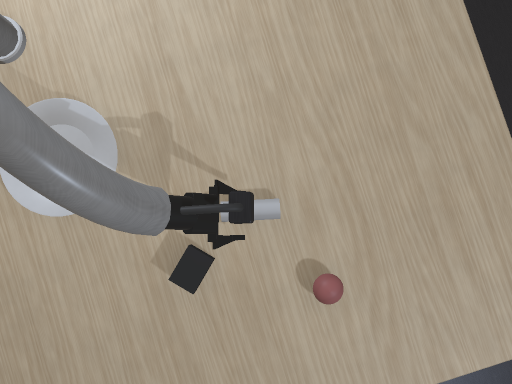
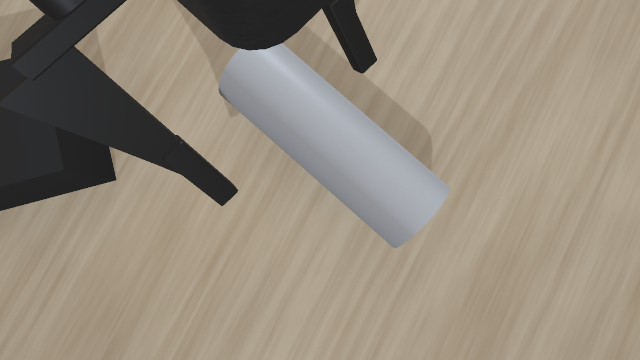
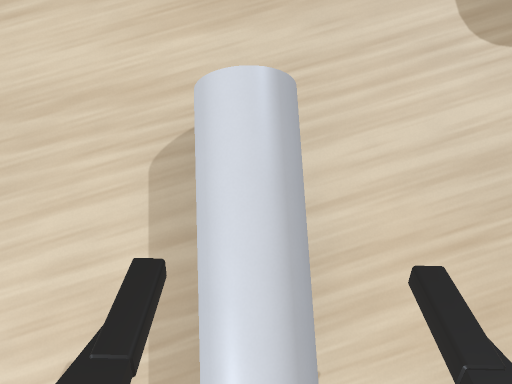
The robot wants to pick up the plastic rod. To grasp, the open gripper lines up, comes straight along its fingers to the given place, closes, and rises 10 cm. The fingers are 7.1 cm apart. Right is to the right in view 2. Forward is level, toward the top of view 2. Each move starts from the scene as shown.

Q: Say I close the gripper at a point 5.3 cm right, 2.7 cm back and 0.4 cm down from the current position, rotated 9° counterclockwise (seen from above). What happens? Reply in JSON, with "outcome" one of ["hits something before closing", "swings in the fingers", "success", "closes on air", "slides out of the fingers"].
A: {"outcome": "slides out of the fingers"}

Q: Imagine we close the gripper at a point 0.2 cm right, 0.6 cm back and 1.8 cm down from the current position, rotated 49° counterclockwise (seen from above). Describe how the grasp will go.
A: A finger hits the plastic rod on the way in.

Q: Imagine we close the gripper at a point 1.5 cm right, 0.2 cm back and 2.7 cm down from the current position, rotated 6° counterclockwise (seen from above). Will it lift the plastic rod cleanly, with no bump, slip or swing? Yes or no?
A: Yes

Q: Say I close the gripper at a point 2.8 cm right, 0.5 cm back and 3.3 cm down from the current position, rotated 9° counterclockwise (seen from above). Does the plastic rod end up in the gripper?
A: Yes

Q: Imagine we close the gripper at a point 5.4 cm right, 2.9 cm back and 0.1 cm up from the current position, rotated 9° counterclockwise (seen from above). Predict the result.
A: The fingers miss it, and close on air.

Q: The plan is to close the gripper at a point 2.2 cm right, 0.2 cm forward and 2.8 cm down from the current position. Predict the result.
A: It's held firmly, and lifts cleanly.

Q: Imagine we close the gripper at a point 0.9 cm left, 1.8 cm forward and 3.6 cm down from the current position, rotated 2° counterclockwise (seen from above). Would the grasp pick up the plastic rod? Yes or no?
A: Yes

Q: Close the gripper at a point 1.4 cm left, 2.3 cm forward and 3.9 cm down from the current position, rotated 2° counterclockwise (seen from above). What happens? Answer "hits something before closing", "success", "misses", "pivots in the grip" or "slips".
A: hits something before closing

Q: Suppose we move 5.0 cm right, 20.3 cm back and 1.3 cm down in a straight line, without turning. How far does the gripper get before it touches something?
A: About 3.3 cm

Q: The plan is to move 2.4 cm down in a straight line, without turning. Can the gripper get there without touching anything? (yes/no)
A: yes

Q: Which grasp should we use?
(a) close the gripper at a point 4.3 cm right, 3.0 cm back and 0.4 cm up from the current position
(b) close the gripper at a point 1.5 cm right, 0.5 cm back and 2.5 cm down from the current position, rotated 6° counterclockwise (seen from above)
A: (b)

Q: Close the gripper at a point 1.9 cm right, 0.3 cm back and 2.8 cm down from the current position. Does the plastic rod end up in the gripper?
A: Yes.

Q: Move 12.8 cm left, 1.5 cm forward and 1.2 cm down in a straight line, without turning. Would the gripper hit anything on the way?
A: Yes.
